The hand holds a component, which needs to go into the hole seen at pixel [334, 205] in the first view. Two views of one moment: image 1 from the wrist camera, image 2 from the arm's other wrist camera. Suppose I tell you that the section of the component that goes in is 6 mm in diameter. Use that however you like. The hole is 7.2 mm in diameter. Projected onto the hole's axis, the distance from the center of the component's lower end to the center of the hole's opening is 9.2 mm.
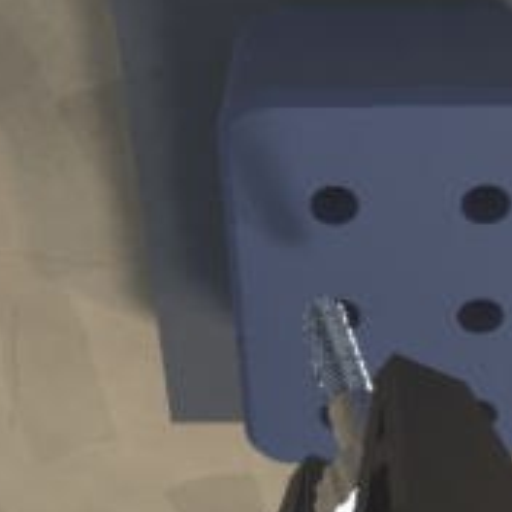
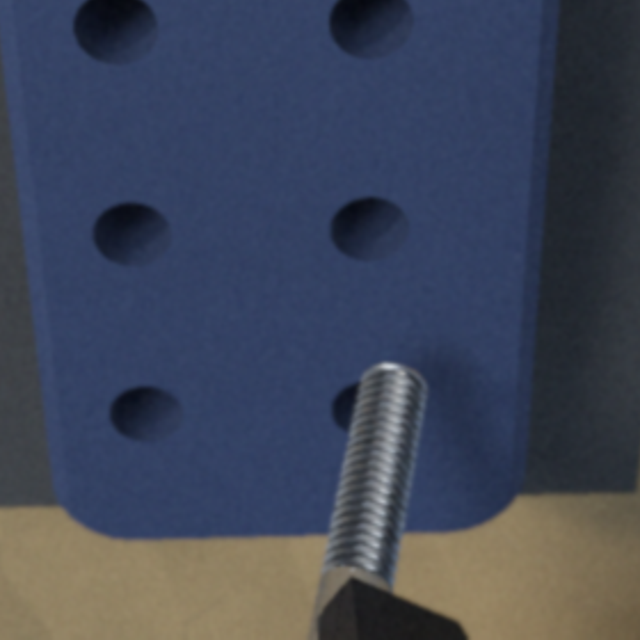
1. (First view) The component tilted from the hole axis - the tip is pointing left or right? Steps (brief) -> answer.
Tip at (322, 315)
20 mm back along its center line: (353, 411)
If it were straight, that would be at (316, 441)
The difference has a component of 35.6 px right
At about 8.24 px/mm, that's 35.6 / 8.24 = 4.3 mm
Its rear end leans asin(4.3 / 20) = 12° that way, so its tip points left
Final answer: left

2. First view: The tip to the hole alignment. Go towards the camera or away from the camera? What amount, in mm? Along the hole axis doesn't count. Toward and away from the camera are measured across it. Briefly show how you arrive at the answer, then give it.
The first view: tip at (322, 315), hole at (334, 205)
The second view: tip at (394, 382), hole at (367, 409)
Let g be the gap along the axis, d the offset away from the first view's camera, and s the offset to the right in the first view
s ≈ -1.0 mm
In the first view it looks 14.9 mm out along the axis: 0.65 g + 0.76 d = 14.9
In the second view it looks -2.1 mm out along the axis: 0.69 g - 0.72 d - 0.1 s = -2.1
Solving: g = 9.1 mm, d = 11.8 mm
Final answer: towards, 11.8 mm

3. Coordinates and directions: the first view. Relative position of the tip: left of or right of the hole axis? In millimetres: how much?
left, 1.0 mm

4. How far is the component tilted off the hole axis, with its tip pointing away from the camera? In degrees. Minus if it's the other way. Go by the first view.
+13
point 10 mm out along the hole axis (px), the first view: (332, 255)
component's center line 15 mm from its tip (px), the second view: (365, 535)
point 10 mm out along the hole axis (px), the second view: (374, 487)
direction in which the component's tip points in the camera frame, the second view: [0.21, -0.62, 0.76]
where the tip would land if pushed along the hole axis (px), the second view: (387, 314)
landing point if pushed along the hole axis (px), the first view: (324, 268)

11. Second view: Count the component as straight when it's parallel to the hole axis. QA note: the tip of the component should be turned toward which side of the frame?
Left

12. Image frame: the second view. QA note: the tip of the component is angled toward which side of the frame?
Right

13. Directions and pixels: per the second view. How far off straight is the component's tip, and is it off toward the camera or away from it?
11°, toward the camera

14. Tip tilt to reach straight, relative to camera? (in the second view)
11° away from the camera.
